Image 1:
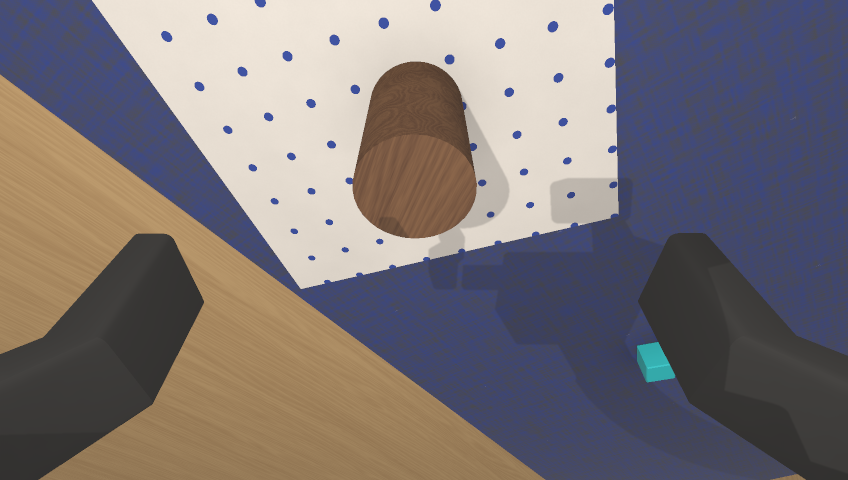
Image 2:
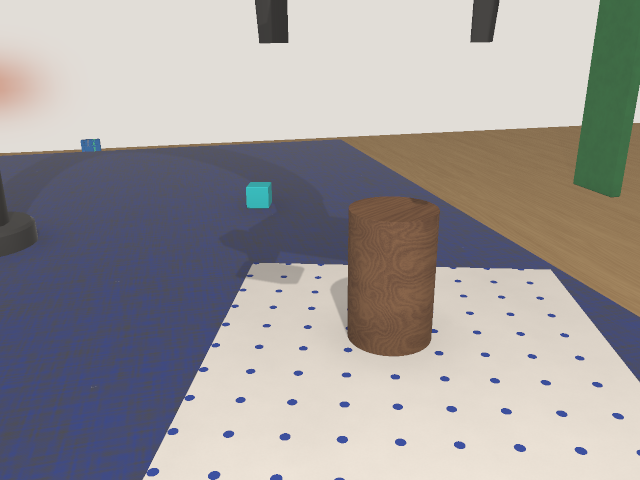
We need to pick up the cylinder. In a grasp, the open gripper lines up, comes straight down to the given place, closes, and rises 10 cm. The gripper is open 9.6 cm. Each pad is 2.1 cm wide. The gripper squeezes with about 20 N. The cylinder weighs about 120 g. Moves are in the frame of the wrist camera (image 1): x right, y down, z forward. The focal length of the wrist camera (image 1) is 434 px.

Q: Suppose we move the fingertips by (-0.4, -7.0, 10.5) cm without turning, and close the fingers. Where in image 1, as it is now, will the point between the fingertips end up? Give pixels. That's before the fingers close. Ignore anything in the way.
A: (414, 98)

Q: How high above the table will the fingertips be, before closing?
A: 5.6 cm

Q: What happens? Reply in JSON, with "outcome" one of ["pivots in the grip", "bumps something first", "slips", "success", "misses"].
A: {"outcome": "slips"}
